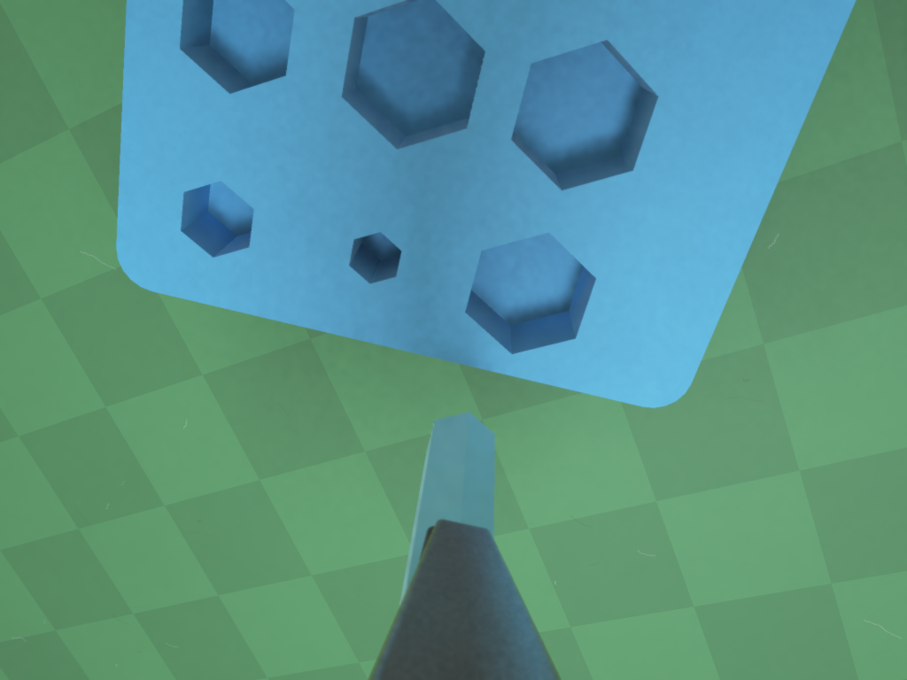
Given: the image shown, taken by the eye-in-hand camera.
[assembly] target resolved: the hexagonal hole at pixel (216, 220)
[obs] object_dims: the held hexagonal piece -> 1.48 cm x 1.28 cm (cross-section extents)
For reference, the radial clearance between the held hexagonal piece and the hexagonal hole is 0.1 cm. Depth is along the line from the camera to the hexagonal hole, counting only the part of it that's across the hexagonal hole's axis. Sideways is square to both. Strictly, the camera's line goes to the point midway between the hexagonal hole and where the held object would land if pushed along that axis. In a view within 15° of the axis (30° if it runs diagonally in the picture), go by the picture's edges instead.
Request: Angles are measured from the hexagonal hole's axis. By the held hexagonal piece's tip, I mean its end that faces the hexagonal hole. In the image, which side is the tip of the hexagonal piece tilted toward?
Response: Right

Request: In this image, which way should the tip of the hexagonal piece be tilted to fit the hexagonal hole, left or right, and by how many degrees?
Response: Left, 2 degrees

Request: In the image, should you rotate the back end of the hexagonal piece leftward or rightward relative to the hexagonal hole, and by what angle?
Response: Rightward, 2°

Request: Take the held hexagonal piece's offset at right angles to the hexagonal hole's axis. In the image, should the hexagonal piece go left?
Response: Yes

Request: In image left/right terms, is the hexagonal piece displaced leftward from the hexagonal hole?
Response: No

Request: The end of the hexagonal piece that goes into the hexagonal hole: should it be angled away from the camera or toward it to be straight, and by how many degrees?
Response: Toward the camera, 2°

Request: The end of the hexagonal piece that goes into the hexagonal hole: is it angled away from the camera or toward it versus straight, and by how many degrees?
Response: Away from the camera, 2°

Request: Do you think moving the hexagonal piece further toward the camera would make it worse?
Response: No

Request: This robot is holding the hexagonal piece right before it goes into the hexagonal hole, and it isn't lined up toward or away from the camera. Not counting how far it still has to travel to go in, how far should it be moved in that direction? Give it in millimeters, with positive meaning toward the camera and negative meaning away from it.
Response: +13.4 mm

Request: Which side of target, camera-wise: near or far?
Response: Far.
